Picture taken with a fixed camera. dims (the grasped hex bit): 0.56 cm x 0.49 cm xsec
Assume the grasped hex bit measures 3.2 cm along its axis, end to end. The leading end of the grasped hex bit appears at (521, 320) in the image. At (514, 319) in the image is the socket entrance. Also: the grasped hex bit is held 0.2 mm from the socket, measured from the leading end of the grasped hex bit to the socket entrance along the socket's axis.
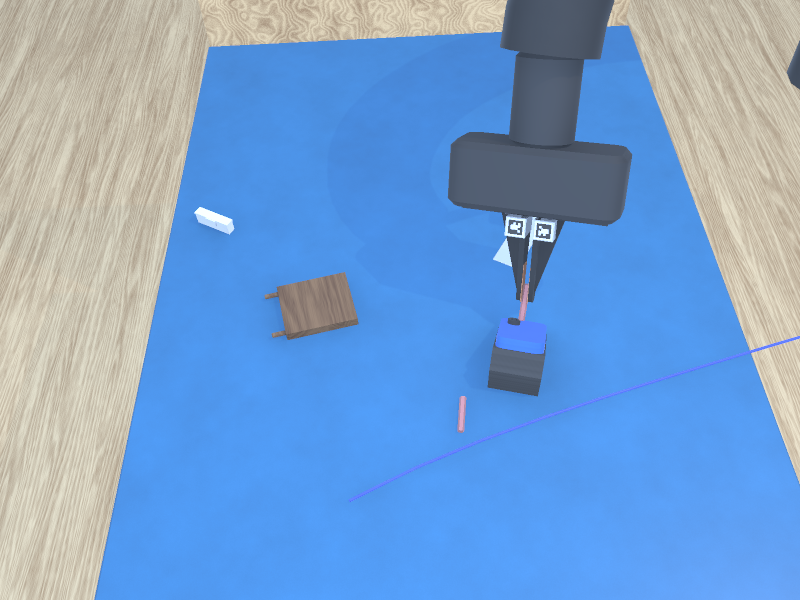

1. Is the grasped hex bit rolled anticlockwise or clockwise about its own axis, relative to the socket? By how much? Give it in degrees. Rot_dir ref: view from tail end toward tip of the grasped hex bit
Hard to tell from this view: probably between 43° clockwise and 28° anticlockwise. A closer look or another angle would help.
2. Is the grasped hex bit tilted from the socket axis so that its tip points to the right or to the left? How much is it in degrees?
0°
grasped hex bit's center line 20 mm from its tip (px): (524, 297)
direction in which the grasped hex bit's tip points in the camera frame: [-0.11, 0.96, 0.25]
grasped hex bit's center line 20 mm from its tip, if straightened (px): (524, 297)
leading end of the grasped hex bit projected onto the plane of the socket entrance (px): (521, 320)
